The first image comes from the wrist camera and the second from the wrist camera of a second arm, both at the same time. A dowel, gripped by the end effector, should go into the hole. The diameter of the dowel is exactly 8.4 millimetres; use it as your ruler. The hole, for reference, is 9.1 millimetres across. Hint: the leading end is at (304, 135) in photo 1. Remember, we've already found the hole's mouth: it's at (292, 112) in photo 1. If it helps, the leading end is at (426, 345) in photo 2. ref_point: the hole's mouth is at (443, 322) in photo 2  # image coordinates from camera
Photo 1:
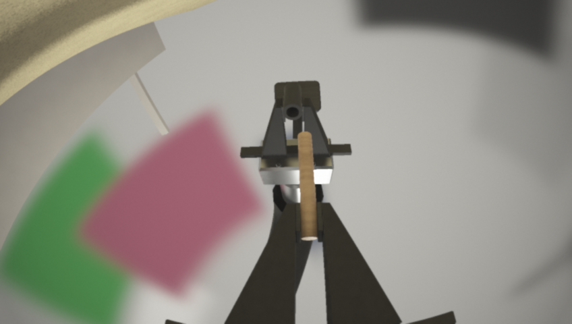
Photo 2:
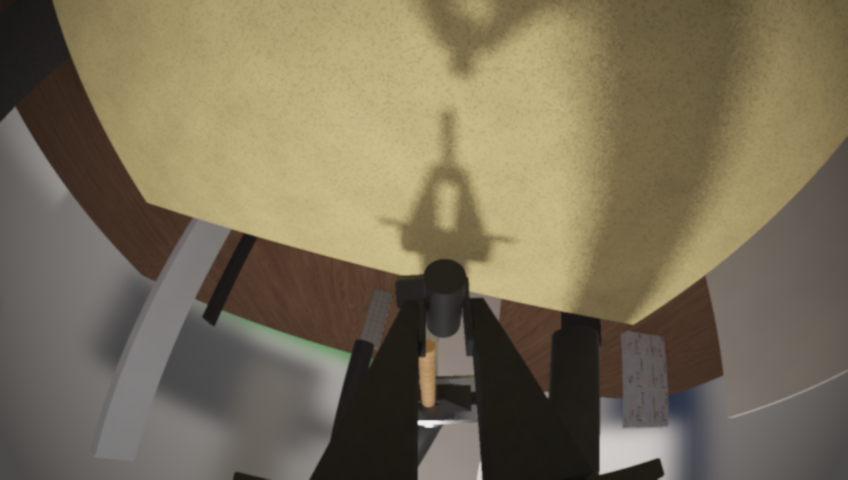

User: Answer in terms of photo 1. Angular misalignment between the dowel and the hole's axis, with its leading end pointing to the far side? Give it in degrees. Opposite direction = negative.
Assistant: -12

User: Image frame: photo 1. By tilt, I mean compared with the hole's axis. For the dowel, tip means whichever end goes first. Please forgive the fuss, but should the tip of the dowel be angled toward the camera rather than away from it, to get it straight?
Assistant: No

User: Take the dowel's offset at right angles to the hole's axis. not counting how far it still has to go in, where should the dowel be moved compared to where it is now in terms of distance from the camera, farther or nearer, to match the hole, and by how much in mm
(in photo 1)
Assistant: farther, 0.7 mm

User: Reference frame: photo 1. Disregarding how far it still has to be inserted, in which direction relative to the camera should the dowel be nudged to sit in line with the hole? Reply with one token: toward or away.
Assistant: away

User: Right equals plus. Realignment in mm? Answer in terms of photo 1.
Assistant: -7.4 mm

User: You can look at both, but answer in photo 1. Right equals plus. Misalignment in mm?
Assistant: 7.4 mm

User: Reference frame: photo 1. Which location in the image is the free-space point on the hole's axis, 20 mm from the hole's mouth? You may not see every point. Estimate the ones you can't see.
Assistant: (292, 130)

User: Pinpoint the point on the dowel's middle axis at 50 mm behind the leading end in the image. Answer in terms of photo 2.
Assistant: (428, 392)

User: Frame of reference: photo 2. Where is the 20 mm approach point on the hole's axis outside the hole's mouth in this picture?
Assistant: (442, 341)

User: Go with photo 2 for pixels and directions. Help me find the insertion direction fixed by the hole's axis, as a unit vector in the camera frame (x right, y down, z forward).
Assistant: [-0.03, -0.66, -0.75]

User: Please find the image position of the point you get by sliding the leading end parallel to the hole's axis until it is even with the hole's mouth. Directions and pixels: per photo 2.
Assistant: (424, 321)

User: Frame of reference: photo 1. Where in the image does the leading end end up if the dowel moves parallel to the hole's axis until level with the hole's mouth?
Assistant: (303, 111)
